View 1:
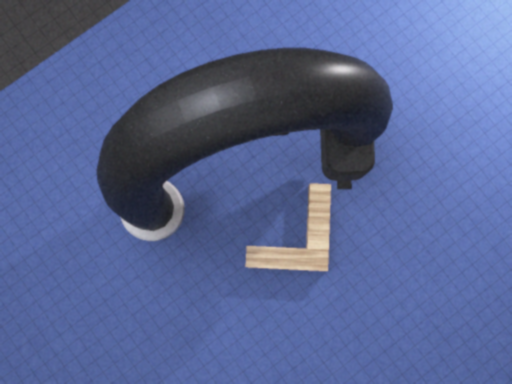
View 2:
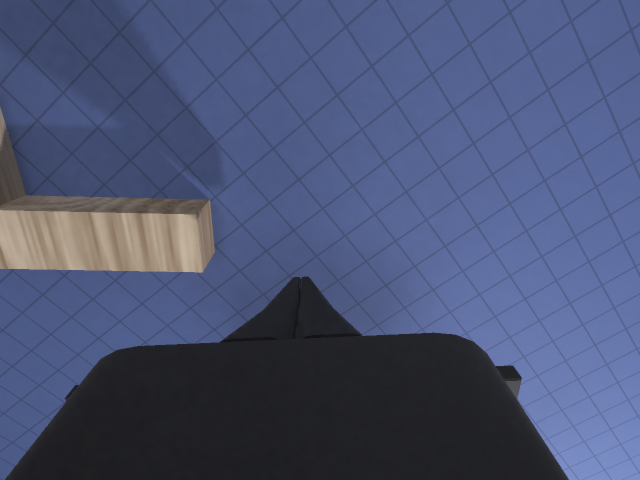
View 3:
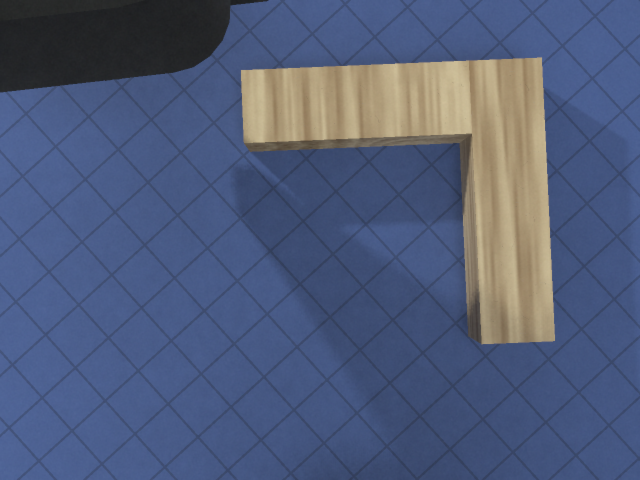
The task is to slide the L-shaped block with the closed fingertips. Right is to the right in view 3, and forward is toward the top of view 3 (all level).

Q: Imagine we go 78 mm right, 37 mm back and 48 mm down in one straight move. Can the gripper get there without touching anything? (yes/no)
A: no
